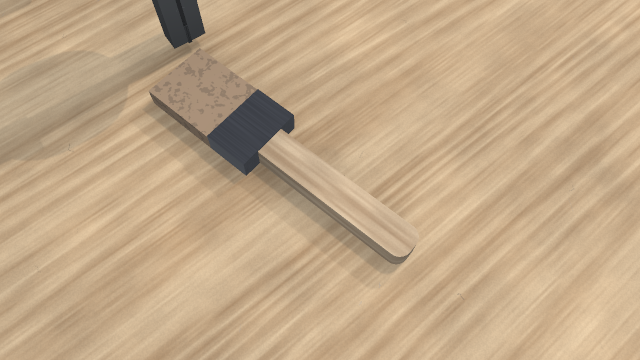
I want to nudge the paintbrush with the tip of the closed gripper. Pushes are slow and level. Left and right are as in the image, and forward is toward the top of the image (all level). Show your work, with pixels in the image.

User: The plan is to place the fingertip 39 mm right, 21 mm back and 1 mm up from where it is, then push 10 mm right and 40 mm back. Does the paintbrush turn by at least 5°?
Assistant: Center of mass: [267, 143]
Path: [250, 63] to [263, 123]
Looking along the push, its line passes 1 mm left of the center of mass.
The fingertip meets that side 53° from head-on, so it slides along it, and the force ends up right of the center of mass.
That turns it counterclockwise.
Answer: Yes
